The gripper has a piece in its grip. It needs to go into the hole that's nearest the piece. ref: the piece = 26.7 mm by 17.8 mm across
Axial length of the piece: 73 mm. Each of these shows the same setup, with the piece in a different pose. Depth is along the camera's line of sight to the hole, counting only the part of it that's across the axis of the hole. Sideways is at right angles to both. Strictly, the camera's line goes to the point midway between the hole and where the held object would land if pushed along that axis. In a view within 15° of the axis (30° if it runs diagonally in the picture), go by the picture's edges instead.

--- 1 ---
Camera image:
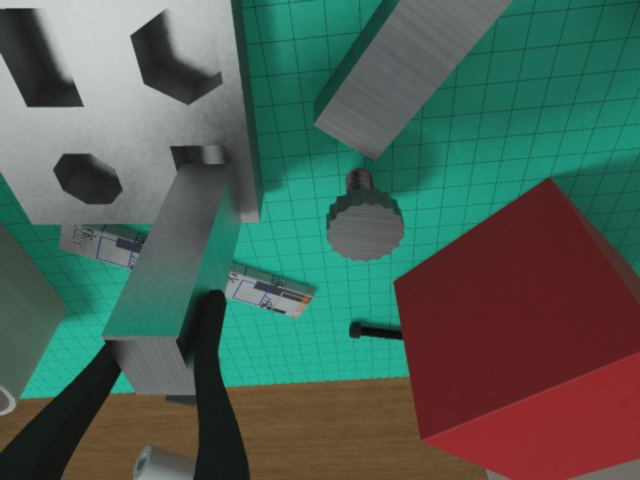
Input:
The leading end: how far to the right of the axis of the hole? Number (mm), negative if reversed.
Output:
4.6
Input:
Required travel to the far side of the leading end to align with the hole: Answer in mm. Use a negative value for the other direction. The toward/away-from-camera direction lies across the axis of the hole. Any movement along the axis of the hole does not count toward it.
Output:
-2.6
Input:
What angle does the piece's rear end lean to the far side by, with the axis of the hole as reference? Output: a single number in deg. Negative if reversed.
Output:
1
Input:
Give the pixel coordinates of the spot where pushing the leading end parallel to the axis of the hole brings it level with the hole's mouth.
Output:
(215, 188)

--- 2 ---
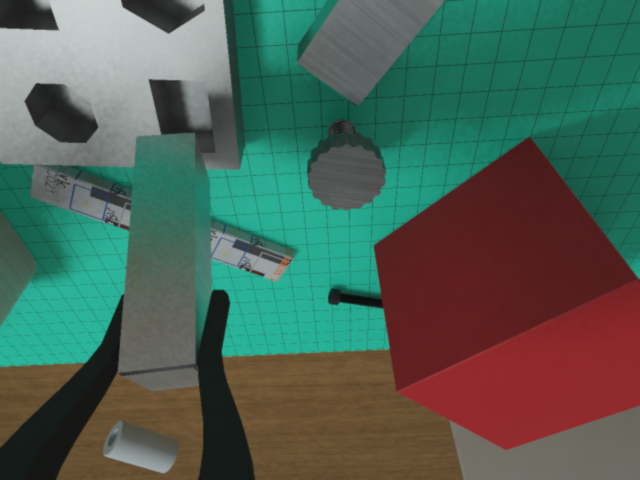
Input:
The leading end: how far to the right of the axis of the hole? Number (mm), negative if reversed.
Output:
3.1
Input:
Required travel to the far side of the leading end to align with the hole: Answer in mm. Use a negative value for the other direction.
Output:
-4.9
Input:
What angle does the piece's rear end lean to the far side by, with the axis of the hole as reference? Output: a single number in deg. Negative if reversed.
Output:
14
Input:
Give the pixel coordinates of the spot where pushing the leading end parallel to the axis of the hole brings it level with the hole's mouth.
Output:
(187, 132)

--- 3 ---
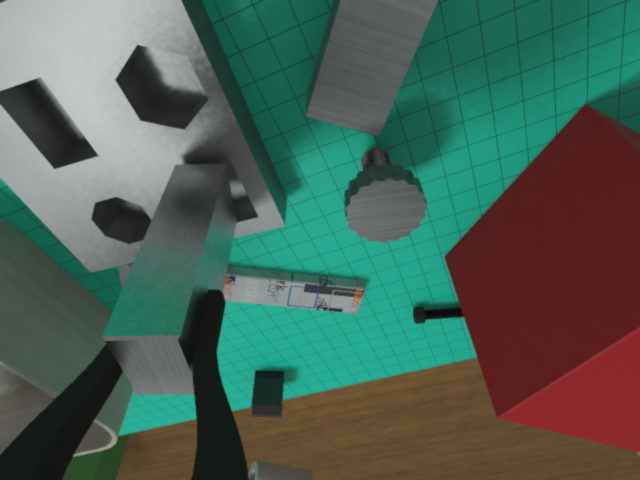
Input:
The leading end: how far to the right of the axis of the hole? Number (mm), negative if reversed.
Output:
-4.9
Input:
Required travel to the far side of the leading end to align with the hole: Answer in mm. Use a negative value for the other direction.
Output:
1.4
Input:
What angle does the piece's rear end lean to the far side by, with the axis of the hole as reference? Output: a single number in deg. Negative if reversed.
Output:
1
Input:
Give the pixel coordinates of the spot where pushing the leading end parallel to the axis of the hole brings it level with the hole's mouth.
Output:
(209, 188)

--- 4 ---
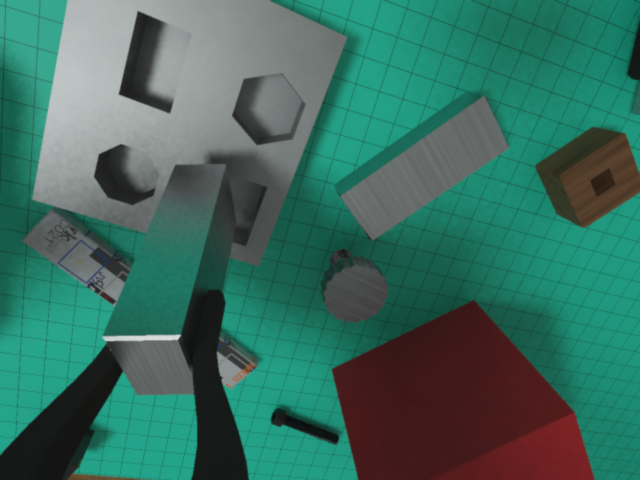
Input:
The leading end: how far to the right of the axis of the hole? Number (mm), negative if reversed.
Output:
-11.2
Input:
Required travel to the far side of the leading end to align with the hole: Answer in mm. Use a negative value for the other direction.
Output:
9.1
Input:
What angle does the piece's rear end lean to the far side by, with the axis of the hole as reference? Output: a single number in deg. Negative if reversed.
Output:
20
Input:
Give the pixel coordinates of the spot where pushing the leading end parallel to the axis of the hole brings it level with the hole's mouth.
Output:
(211, 183)

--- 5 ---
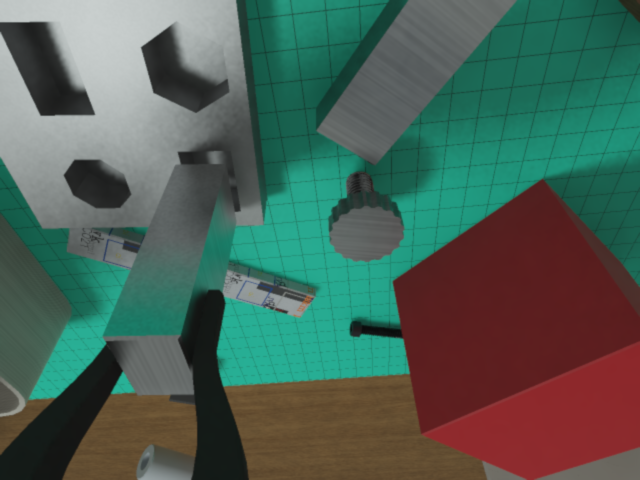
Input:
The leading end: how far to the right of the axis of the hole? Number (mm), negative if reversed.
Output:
0.0
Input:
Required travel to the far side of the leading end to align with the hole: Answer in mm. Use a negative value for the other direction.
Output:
0.0
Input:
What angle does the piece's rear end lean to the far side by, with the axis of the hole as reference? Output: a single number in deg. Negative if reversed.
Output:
0
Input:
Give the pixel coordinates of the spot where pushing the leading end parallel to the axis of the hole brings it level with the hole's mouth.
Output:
(211, 183)

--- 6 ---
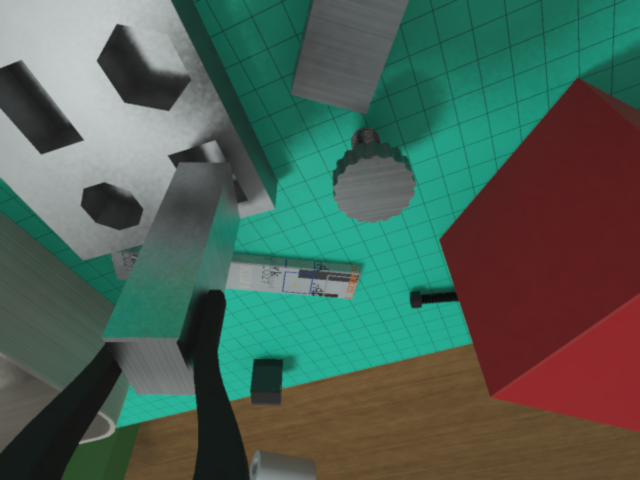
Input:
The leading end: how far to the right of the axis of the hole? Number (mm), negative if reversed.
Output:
2.1
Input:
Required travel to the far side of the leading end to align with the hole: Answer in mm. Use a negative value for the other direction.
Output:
-0.6
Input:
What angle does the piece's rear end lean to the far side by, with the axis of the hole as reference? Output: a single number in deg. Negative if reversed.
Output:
1
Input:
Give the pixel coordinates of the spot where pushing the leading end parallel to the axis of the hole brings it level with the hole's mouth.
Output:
(214, 181)

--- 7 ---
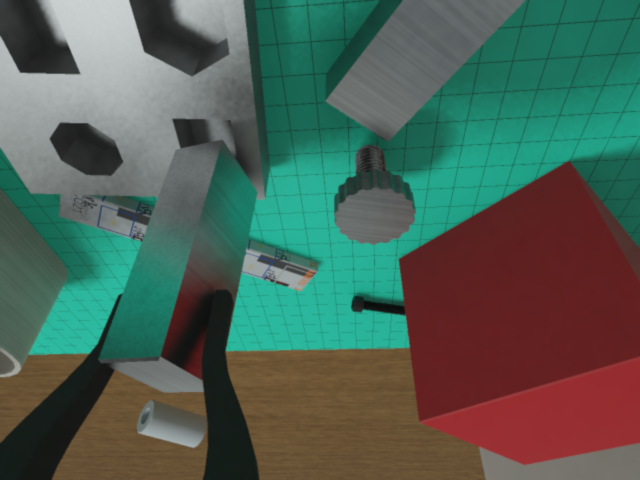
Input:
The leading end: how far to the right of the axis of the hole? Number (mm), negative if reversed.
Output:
5.0
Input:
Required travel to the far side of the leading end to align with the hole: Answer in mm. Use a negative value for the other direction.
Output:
-1.8
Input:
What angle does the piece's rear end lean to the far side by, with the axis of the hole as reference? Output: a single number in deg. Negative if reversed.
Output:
8
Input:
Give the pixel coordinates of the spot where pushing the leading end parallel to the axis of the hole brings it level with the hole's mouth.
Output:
(221, 162)

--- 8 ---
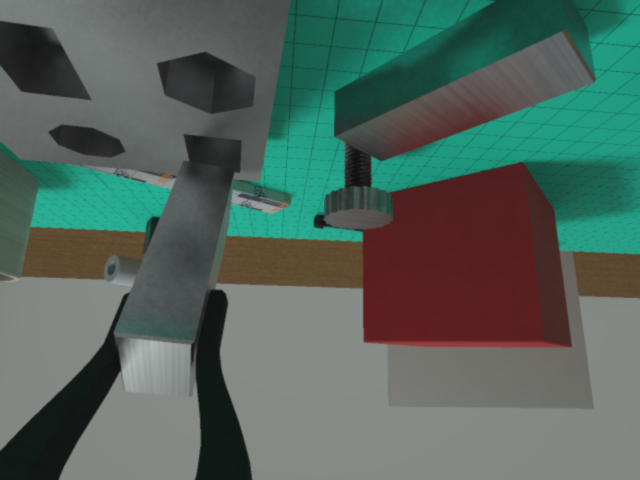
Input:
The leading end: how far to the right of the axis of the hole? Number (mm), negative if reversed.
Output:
-1.0
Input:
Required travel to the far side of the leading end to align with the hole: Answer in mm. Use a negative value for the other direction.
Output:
-5.0
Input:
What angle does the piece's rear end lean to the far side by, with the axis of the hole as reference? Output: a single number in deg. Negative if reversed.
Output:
-32
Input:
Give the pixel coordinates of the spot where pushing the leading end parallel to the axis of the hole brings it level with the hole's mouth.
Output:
(211, 160)
